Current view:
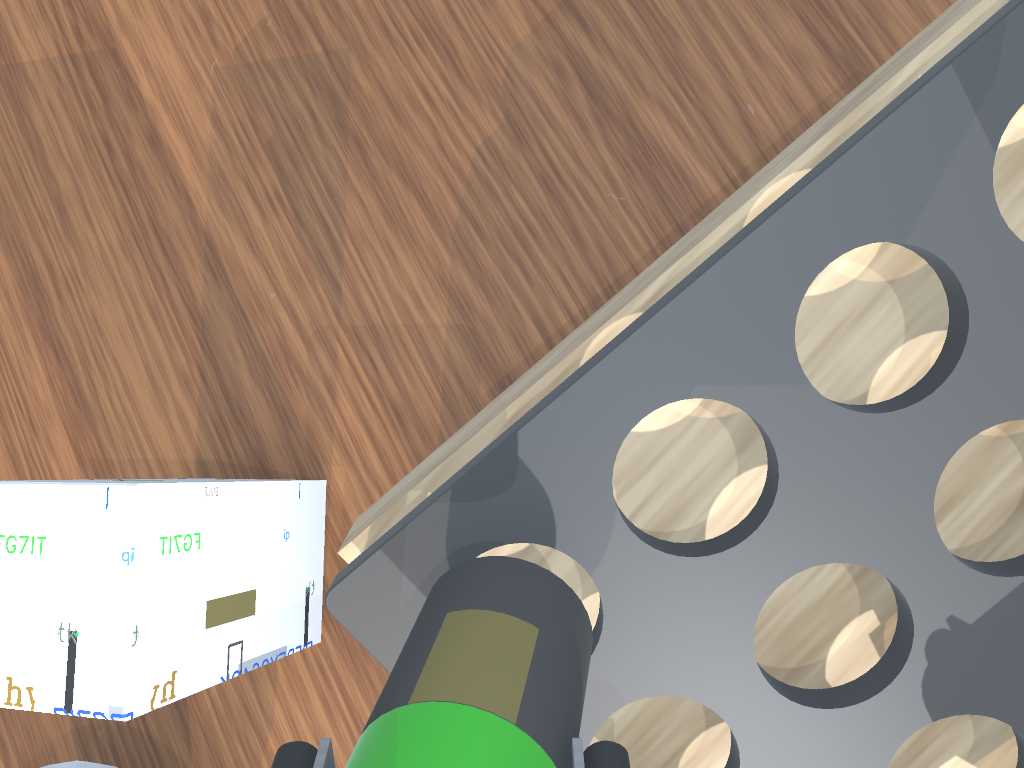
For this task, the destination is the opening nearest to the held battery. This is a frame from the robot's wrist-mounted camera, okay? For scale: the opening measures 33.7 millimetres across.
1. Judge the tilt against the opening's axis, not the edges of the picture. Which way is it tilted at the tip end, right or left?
right

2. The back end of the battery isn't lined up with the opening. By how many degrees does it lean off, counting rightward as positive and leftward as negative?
-10°

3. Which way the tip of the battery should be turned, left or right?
It should be turned to the left.

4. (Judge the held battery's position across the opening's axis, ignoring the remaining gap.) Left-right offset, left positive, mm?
3 mm

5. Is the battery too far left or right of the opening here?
left

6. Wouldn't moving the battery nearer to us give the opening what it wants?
No

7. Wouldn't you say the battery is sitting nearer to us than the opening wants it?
Yes

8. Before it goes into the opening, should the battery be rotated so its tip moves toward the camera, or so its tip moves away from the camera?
It should be rotated so its tip moves away from the camera.

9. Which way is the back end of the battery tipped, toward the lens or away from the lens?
Away from the lens

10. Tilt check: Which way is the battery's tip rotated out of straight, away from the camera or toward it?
The tip is rotated 9° toward the camera.
